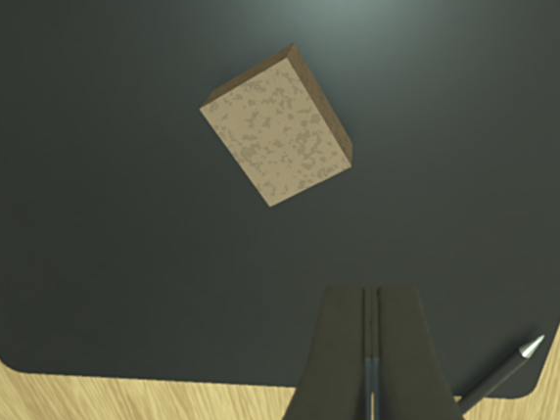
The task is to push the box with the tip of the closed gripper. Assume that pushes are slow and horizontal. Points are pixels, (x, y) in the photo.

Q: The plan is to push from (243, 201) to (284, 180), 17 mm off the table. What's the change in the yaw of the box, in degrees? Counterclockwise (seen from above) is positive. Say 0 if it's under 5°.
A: 25

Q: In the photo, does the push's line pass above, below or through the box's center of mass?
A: Below it

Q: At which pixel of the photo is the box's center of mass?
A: (281, 127)
